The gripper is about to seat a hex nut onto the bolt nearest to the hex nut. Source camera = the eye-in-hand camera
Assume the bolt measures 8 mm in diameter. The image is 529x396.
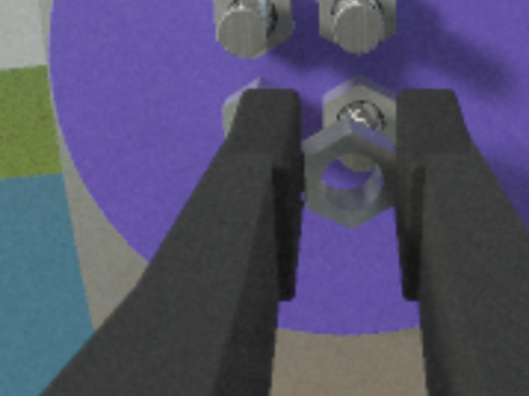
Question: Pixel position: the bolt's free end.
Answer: x=361, y=150
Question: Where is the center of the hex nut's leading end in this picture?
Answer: x=346, y=162
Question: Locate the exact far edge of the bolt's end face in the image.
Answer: x=362, y=172
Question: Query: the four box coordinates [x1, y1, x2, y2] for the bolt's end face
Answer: [337, 127, 385, 172]
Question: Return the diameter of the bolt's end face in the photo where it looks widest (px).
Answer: 48 px
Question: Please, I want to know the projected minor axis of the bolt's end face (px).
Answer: 45 px
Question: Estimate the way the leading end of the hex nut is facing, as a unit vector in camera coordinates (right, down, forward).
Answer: [-0.11, -0.35, 0.93]
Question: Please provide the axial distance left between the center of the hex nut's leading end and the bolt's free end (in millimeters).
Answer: 10 mm
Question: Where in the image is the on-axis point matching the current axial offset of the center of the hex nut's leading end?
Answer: x=362, y=175
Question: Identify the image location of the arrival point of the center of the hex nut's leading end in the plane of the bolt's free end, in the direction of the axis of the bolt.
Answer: x=346, y=138
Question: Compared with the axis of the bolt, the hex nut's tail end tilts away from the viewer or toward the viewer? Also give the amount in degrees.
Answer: away, 2 degrees
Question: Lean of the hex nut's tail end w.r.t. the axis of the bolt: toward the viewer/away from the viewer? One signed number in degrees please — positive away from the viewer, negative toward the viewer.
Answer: +2
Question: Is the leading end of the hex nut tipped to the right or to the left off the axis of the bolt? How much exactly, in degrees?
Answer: left, 6 degrees
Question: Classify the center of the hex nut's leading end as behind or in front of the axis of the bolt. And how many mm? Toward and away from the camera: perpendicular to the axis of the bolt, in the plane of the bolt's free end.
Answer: in front, 2 mm
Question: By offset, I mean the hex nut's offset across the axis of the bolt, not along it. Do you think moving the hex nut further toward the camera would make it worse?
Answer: Yes
